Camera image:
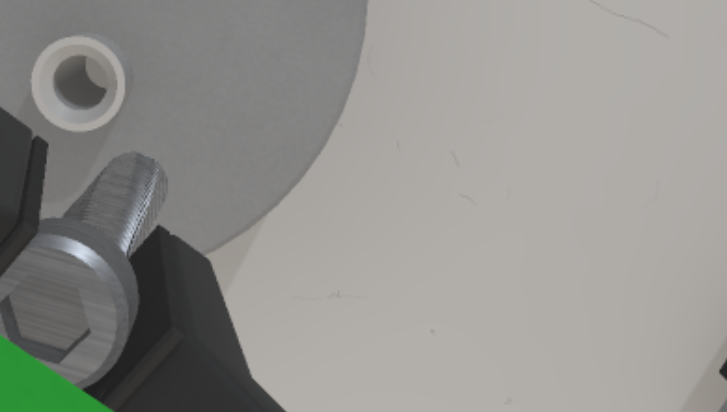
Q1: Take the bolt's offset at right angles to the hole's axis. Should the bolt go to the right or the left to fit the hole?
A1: It should go to the left.
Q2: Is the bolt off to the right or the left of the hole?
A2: It's off to the right.
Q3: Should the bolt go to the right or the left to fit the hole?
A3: It should go to the left.
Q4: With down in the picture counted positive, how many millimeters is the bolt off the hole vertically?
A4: 6 mm
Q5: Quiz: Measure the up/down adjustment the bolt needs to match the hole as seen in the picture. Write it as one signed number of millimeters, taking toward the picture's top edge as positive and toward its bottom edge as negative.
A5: +6 mm
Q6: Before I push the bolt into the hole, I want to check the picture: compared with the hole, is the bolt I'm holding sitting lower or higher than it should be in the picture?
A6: lower
